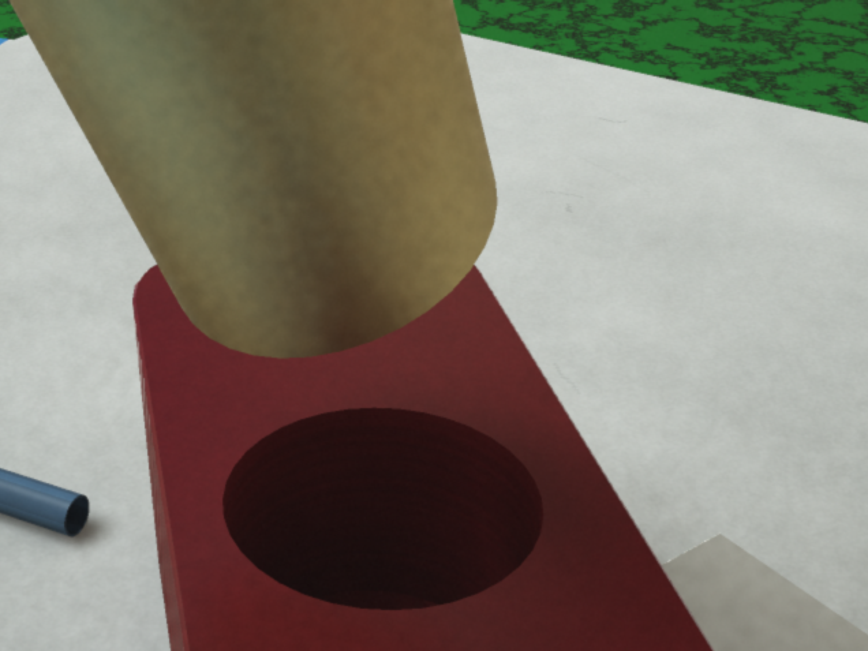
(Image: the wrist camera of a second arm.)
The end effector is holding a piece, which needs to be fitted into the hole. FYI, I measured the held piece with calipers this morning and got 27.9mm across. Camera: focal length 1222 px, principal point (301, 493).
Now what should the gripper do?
Swing the piece's top 17° right and 17° away from the camera, pivoting on its bottom. Move the piece 5.1 mm right and 5.4 mm toward the camera. Then push it straight in.
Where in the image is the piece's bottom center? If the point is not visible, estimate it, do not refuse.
(331, 232)
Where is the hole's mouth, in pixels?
(382, 498)
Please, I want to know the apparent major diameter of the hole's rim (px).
321 px
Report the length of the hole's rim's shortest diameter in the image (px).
200 px
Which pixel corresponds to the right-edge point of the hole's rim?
(542, 503)
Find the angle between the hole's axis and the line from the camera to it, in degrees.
51°
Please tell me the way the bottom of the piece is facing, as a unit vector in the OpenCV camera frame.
[0.30, 0.55, 0.78]
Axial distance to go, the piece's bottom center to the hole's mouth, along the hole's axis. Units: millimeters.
23.9 mm
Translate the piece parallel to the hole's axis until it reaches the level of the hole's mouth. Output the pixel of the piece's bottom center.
(328, 461)
